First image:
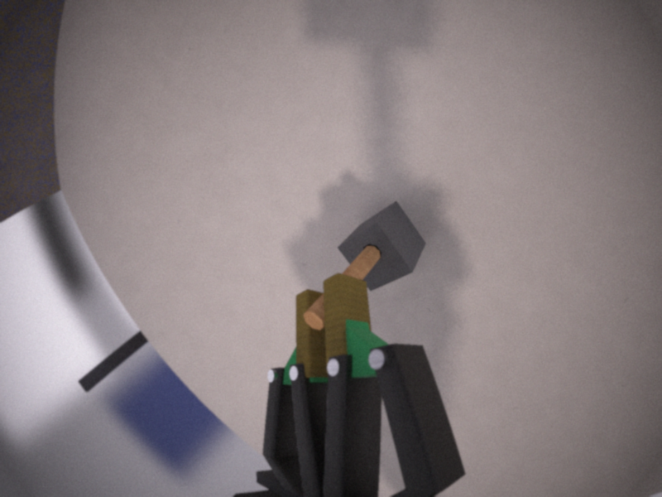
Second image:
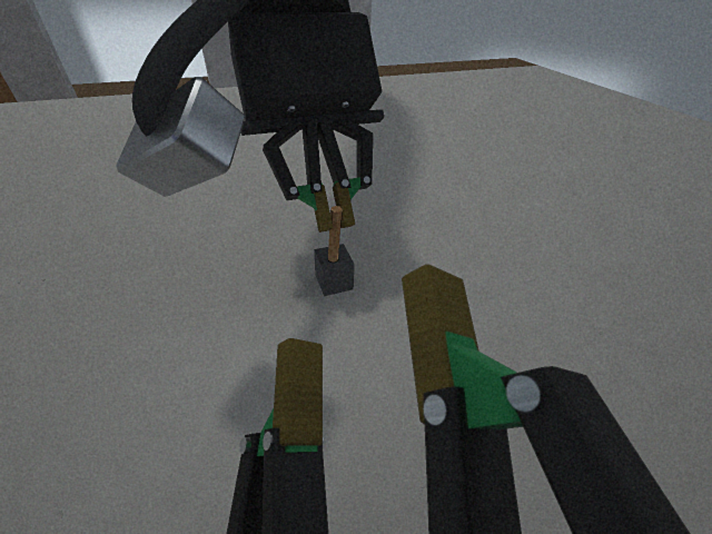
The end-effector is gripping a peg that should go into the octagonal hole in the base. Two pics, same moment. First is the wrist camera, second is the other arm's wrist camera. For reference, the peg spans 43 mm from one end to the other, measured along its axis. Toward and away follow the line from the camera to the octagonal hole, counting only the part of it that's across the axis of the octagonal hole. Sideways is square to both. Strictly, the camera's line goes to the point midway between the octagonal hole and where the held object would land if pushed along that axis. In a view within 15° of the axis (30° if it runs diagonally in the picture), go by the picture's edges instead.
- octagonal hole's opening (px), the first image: (371, 253)
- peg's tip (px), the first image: (372, 253)
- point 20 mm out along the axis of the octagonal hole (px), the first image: (351, 279)
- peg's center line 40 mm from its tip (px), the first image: (317, 315)
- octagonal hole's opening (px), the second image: (333, 259)
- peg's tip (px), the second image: (333, 258)
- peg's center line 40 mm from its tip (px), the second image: (336, 212)
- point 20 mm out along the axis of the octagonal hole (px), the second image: (333, 237)
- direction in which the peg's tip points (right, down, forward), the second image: [-0.10, 0.74, 0.66]
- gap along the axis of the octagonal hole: 0.4 mm
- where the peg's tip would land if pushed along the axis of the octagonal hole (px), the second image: (333, 259)
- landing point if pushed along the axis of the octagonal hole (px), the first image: (372, 253)

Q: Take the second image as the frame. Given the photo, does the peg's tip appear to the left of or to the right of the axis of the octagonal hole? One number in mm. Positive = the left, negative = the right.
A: +0.2

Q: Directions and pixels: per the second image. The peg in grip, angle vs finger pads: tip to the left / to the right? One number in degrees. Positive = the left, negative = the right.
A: +3

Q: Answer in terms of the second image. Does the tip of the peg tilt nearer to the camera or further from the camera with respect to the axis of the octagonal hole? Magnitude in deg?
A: 0°

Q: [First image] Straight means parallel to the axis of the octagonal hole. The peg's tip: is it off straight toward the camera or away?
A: Toward, by 3°.

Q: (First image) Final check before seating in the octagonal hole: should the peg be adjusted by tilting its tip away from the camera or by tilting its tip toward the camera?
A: It should be adjusted by tilting its tip 3° away from the camera.
